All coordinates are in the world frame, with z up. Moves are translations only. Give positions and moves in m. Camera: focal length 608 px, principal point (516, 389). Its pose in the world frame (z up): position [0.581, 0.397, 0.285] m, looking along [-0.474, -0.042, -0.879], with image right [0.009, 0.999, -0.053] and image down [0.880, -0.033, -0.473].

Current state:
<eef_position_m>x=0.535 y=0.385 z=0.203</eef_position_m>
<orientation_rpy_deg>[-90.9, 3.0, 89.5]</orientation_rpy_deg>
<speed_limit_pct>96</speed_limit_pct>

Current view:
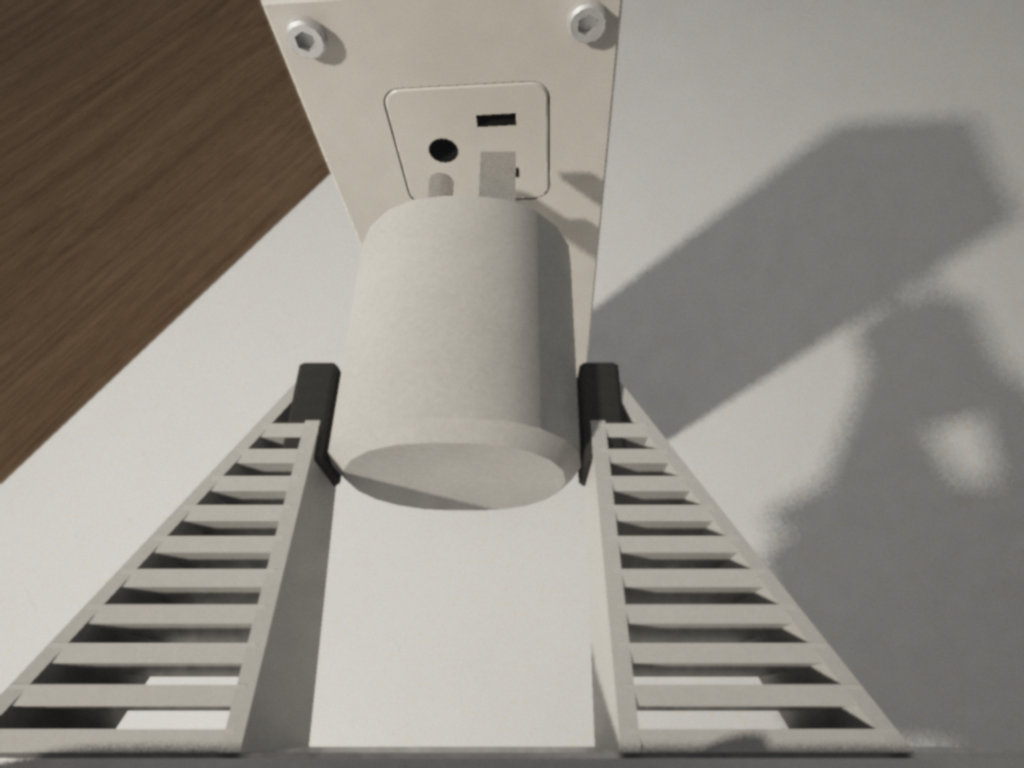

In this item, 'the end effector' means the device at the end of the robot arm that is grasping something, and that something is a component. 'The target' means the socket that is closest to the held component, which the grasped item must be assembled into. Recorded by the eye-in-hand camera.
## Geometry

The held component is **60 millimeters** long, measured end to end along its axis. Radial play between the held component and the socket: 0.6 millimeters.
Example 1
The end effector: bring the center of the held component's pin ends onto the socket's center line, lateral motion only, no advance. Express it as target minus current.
x=0.000 y=0.000 z=0.000

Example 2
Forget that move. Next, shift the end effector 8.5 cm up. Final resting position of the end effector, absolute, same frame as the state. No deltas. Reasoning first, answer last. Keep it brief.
Now at x=0.535 y=0.385 z=0.203
Move by x=0.000 y=0.000 z=0.085
x: 0.535 + 0.000 = 0.535
y: 0.385 + 0.000 = 0.385
z: 0.203 + 0.085 = 0.288
Answer: x=0.535 y=0.385 z=0.288
